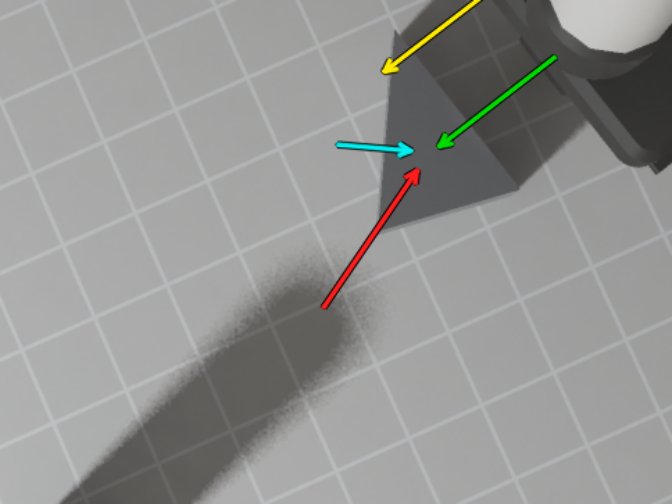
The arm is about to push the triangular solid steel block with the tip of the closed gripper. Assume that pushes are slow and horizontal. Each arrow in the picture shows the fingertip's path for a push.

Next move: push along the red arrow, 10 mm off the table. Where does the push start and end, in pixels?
From [324, 306] to [416, 170]

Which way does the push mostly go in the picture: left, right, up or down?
up

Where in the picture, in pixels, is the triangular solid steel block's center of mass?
[428, 154]

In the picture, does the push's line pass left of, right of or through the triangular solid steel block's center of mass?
Through it

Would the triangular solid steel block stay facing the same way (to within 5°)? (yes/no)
yes
